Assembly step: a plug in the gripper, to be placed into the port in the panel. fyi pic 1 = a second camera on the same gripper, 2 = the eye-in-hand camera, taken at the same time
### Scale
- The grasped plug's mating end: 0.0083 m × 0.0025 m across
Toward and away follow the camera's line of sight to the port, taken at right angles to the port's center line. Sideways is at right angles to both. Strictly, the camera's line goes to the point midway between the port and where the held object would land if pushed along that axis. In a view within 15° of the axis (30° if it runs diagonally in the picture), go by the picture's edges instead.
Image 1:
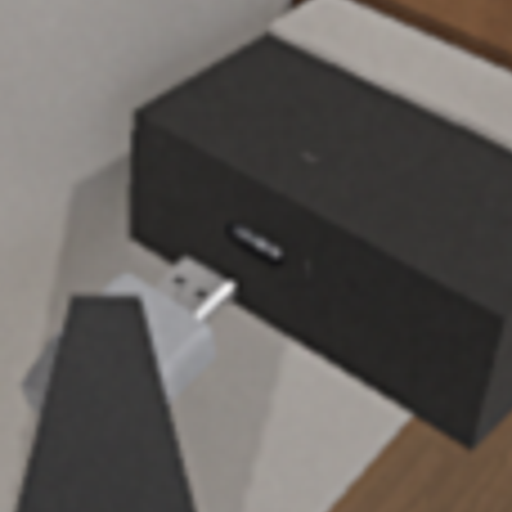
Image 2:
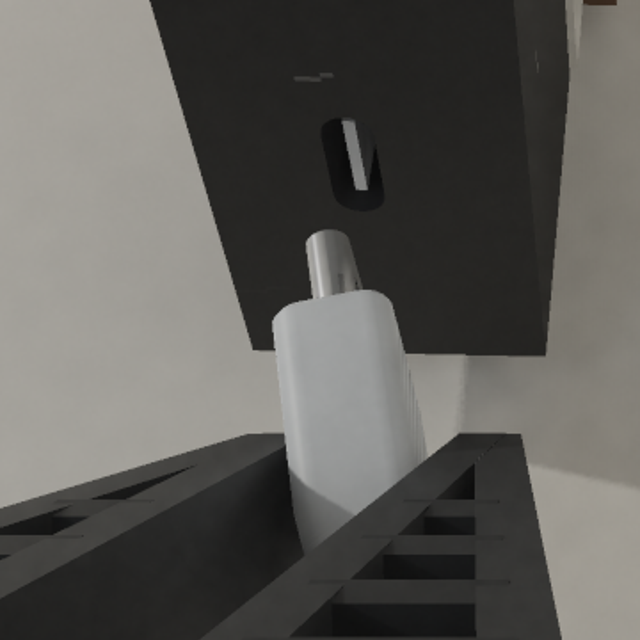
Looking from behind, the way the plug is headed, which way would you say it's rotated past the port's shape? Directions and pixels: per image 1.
Counterclockwise.

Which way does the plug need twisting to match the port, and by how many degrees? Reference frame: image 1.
Clockwise, 2°

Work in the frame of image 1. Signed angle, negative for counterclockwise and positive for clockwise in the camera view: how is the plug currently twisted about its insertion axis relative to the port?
-2°

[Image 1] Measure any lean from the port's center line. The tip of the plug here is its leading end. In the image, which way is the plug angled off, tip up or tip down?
Tip up

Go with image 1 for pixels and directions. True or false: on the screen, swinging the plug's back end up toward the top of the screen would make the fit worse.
False

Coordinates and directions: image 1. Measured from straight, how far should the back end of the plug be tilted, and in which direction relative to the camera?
12°, toward the camera

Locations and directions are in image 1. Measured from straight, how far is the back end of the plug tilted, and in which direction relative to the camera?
12°, away from the camera

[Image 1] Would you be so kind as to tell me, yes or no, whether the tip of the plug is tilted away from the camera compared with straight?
No
